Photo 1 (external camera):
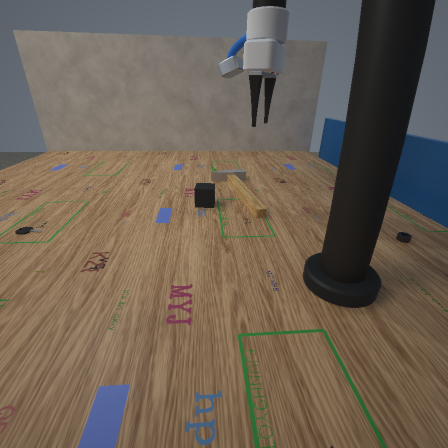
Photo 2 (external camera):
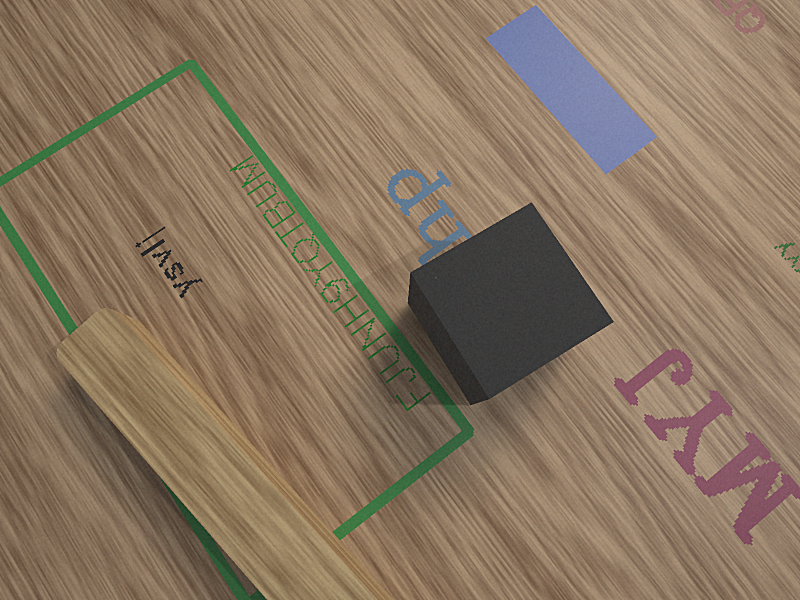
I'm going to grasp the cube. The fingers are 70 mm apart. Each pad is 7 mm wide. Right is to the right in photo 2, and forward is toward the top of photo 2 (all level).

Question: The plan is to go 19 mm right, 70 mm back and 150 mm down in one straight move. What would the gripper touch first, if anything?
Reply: Nothing
